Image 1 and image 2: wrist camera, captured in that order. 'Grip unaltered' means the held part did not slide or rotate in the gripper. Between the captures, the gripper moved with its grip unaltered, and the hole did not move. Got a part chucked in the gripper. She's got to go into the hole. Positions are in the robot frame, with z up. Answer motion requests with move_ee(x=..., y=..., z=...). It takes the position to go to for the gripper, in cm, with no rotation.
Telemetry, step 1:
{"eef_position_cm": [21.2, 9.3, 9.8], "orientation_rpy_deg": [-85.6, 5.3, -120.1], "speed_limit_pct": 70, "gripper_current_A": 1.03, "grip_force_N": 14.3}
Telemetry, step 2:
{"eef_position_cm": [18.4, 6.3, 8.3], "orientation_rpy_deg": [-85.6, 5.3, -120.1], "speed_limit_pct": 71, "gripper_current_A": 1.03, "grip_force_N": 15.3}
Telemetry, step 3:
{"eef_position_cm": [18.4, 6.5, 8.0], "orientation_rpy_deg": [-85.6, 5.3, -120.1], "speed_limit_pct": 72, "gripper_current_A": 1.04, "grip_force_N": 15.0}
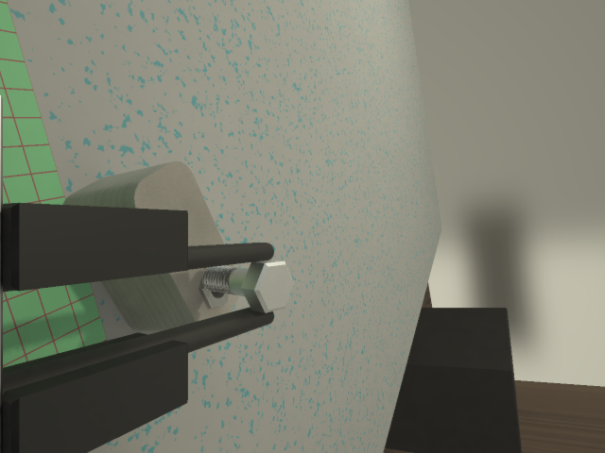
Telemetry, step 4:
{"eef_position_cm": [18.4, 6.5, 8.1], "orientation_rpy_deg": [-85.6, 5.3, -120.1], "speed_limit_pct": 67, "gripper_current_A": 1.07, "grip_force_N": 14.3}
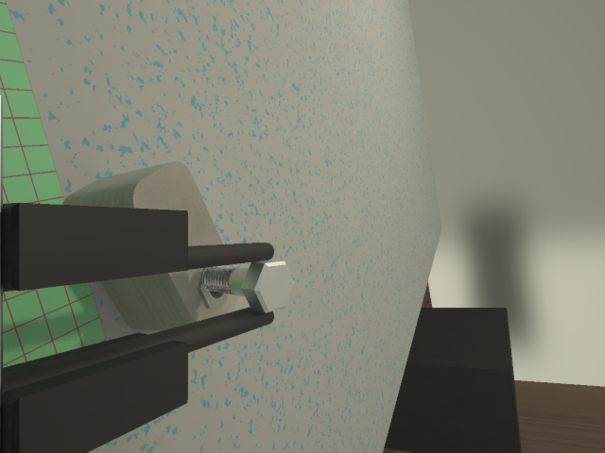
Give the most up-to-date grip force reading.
14.3 N
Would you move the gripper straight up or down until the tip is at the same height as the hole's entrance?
move_ee(x=18.4, y=6.5, z=7.7)
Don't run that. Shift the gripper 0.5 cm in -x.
move_ee(x=17.9, y=6.5, z=8.1)
